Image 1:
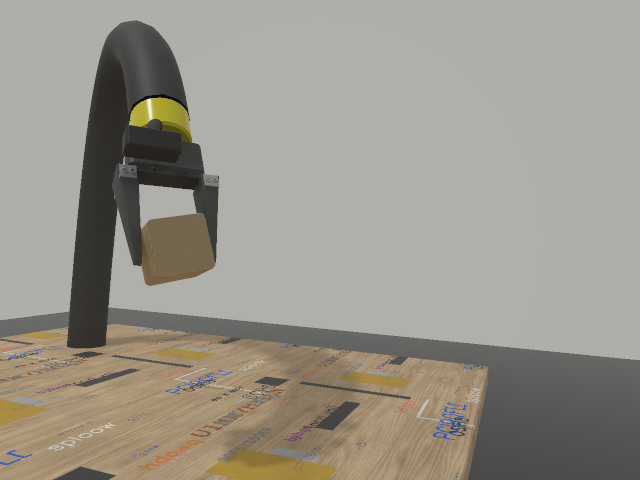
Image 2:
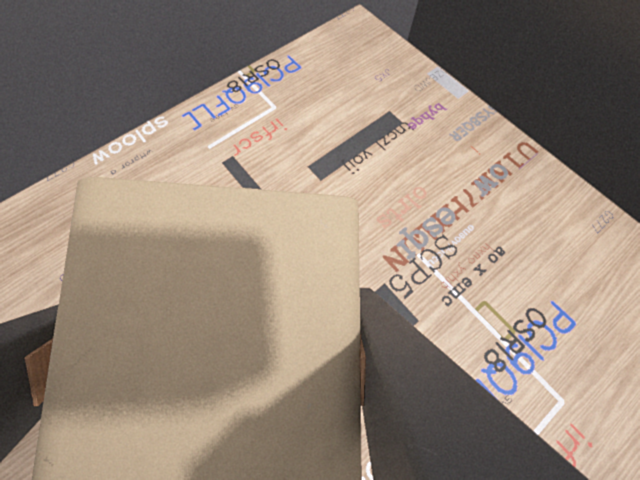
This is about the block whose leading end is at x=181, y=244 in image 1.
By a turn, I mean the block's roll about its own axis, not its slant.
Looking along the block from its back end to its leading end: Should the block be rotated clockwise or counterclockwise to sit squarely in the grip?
Counterclockwise

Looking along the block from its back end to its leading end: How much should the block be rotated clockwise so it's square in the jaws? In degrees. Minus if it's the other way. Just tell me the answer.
-12.2
